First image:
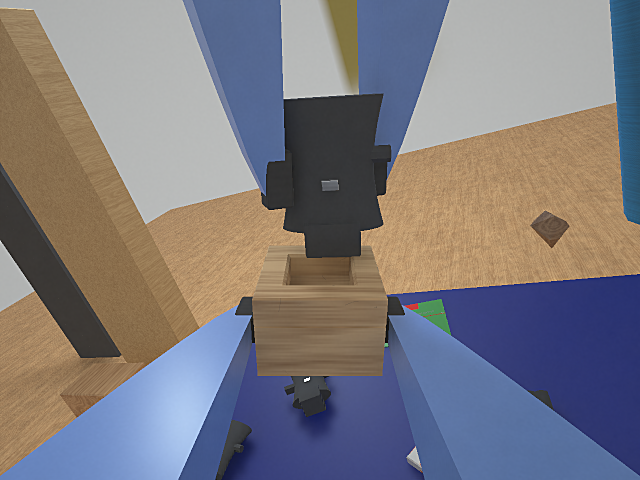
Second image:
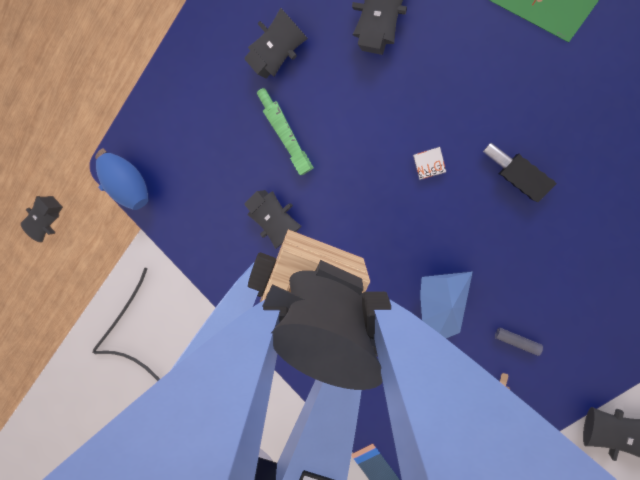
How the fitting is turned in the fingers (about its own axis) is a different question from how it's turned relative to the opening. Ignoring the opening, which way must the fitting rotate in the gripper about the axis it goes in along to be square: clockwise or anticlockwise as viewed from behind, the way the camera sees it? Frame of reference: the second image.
anticlockwise
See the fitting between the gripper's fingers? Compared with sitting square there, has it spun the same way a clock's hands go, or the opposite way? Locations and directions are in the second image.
It has spun the same way as a clock's hands, by 25°.
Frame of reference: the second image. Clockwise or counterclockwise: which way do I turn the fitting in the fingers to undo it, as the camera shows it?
counterclockwise
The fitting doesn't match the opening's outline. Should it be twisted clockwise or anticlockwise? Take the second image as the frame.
anticlockwise
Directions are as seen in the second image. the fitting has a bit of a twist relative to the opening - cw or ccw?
cw
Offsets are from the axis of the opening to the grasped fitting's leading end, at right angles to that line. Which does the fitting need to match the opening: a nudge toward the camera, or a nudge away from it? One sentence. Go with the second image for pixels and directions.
It needs a nudge away from the camera.
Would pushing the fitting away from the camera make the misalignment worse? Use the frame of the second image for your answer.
No
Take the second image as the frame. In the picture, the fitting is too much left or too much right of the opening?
Too much right
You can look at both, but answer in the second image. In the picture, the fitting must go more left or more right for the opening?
More left
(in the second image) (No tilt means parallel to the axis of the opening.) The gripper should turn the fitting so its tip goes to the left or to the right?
So the tip goes to the left.
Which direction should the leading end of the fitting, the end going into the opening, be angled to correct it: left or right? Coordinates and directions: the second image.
left
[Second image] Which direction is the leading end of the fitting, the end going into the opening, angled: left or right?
right
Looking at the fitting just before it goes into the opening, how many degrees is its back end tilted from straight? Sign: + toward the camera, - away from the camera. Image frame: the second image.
+2°
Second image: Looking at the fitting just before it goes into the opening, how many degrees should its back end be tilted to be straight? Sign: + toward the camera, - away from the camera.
-2°
